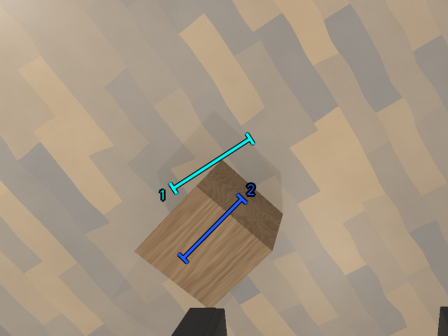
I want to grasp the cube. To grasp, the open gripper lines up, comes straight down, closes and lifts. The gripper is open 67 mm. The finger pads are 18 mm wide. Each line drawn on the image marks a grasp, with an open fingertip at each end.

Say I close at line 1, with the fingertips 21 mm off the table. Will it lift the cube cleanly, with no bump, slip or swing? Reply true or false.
false
